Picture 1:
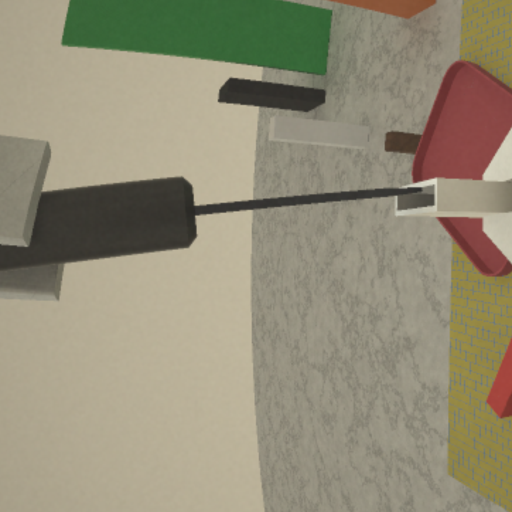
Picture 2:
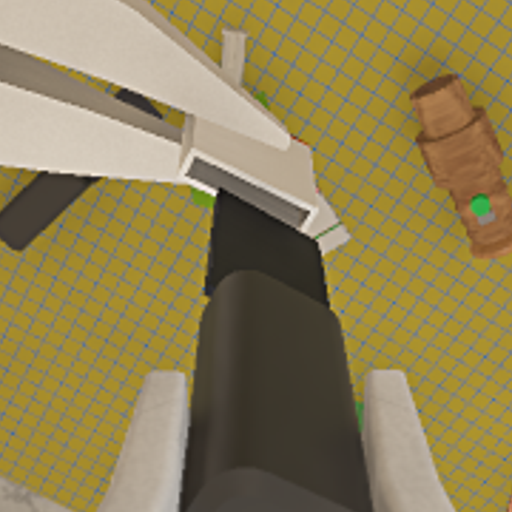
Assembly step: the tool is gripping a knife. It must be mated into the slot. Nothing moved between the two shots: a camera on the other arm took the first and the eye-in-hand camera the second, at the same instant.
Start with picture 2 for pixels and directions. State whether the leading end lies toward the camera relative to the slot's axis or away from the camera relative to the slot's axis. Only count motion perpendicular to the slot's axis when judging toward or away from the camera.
Away

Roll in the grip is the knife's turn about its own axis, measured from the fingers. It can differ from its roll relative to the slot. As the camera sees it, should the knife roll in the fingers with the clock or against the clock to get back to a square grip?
against the clock

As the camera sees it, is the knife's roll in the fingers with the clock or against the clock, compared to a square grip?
with the clock

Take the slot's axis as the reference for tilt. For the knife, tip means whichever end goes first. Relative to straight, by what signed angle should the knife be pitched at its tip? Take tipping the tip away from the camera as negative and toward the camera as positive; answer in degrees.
+7.4°

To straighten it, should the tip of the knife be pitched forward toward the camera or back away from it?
The tip should be pitched forward toward the camera.

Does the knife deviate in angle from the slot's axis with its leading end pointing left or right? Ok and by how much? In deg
Right, 0.3°

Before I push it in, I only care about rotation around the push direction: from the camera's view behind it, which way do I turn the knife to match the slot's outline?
Counterclockwise

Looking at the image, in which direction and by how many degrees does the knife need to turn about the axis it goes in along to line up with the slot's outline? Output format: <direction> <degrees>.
counterclockwise 2.2
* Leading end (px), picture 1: (403, 191)
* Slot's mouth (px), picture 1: (414, 198)
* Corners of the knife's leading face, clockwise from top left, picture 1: (386, 191), (422, 187), (422, 191), (386, 195)
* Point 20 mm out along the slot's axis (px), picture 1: (331, 196)
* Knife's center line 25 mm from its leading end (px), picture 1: (303, 200)
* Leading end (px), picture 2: (268, 215)
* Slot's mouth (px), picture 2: (248, 193)
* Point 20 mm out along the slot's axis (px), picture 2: (249, 241)
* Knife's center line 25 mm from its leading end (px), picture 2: (269, 262)
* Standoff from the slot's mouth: 1.0 mm
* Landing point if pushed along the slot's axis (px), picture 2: (267, 213)
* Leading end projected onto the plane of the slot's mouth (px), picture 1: (406, 191)
